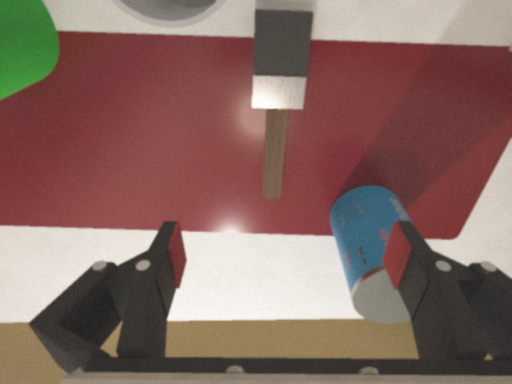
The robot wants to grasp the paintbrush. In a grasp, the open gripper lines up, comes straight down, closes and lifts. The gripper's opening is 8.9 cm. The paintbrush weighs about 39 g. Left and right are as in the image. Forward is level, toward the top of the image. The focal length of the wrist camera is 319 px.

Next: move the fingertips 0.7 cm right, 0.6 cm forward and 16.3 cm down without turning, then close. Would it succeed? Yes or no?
Yes
